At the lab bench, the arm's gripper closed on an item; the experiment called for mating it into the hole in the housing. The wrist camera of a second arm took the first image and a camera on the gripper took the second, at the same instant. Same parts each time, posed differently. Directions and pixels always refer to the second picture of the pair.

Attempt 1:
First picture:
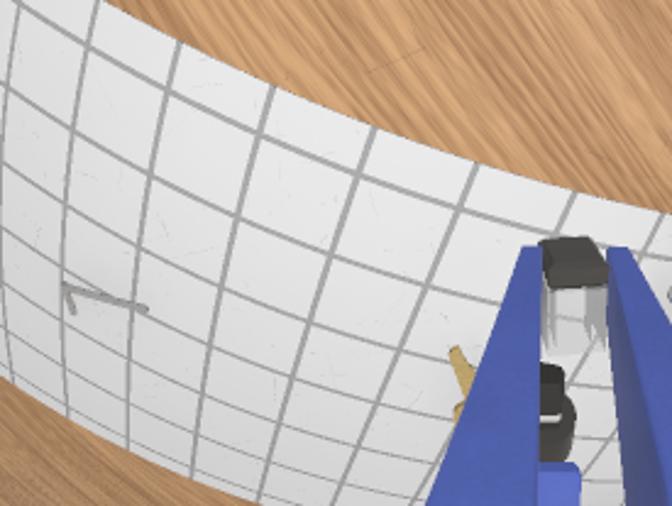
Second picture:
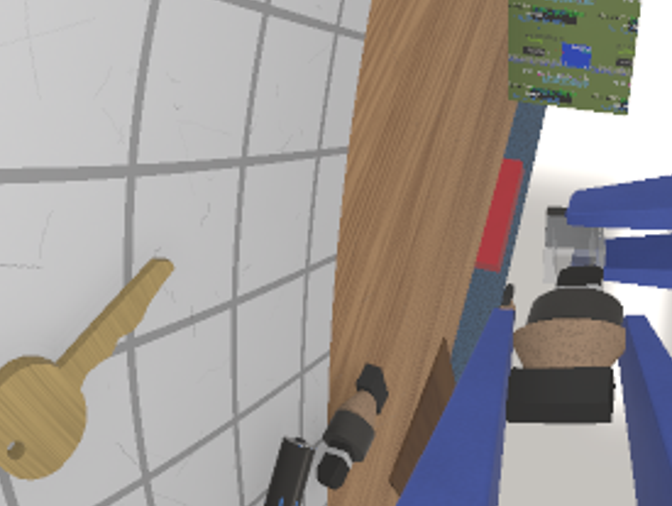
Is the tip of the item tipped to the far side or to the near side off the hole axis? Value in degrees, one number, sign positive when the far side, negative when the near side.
+3
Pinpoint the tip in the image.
(583,274)

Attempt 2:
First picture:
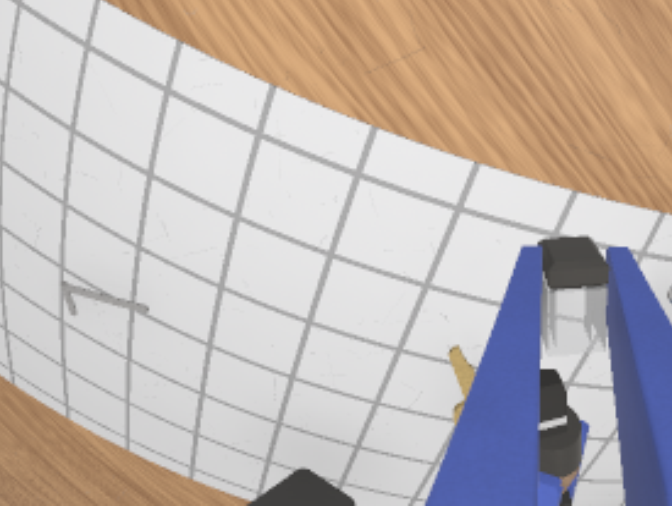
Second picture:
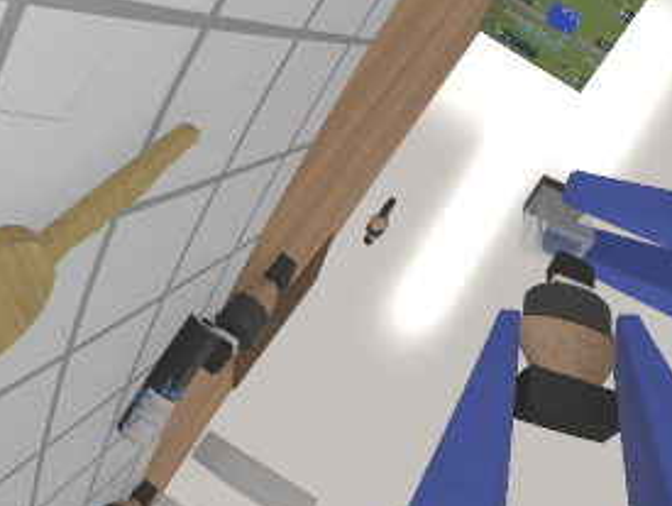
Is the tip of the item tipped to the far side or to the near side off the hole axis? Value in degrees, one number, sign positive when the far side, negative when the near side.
-2
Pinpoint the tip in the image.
(568,262)

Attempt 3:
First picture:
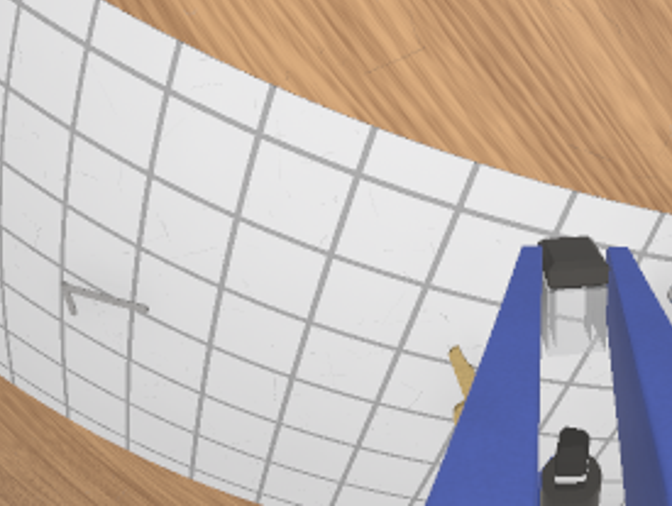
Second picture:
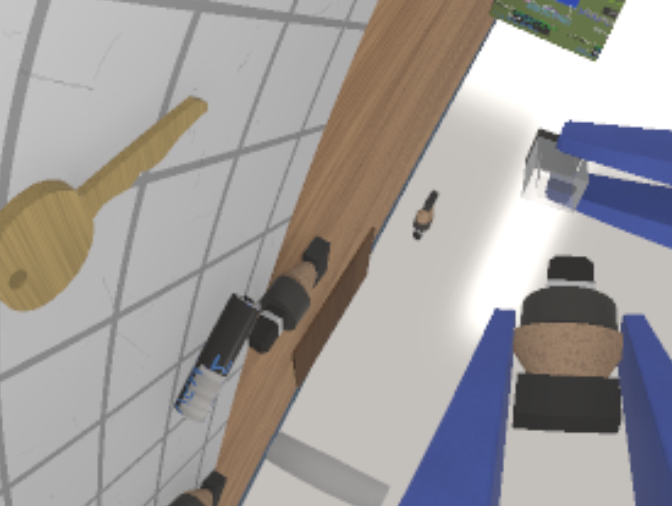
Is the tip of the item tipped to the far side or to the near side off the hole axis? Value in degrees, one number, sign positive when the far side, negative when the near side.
+1
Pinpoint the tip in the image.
(570,263)

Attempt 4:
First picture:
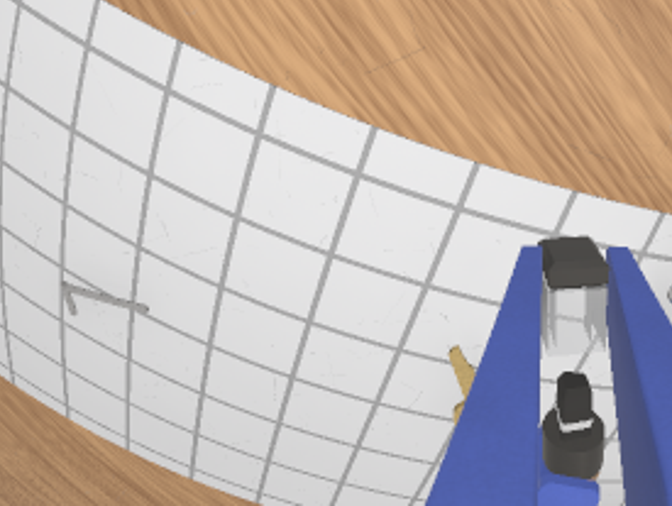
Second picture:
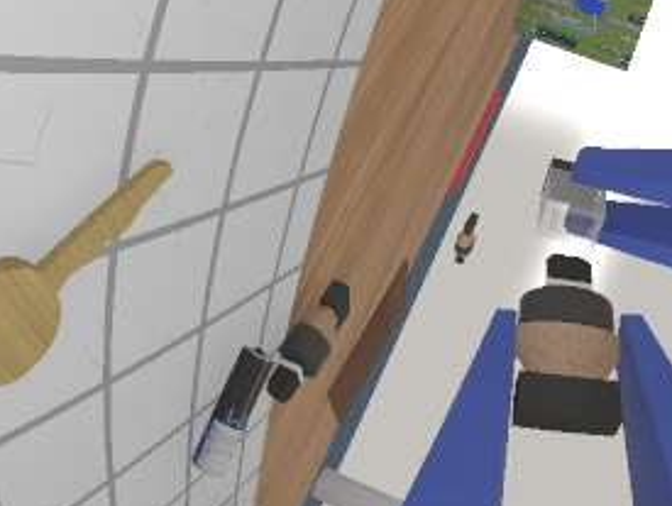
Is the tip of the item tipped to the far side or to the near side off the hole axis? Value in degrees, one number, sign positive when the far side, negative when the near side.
0
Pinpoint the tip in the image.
(566,263)
